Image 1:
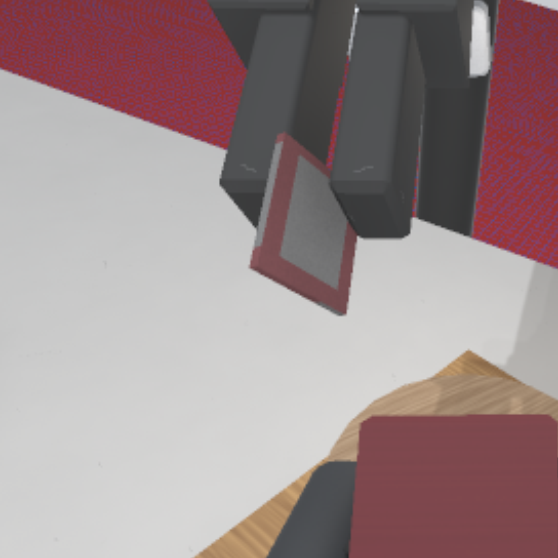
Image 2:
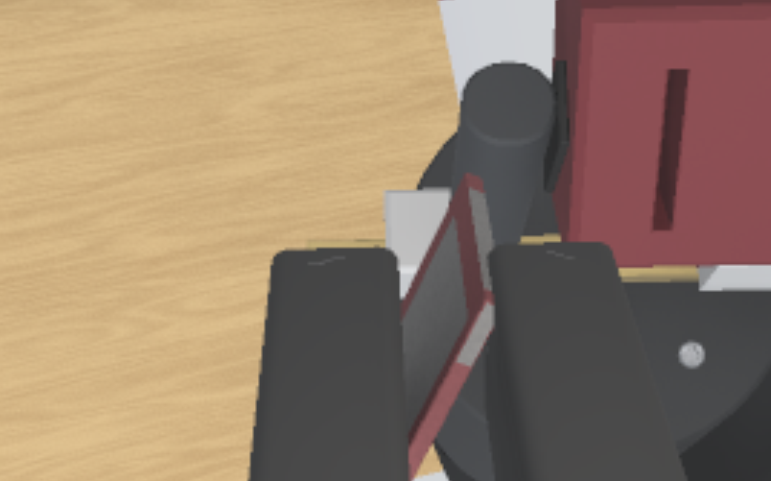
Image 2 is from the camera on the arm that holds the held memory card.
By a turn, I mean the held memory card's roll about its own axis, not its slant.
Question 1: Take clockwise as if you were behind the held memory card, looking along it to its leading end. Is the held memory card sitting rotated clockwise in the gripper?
yes
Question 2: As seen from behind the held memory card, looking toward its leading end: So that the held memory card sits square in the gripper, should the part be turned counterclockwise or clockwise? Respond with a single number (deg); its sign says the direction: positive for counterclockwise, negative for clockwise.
24
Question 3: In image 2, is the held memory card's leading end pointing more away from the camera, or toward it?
away
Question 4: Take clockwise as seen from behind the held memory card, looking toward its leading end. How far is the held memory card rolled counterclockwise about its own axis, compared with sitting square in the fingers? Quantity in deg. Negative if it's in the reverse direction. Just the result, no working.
-24
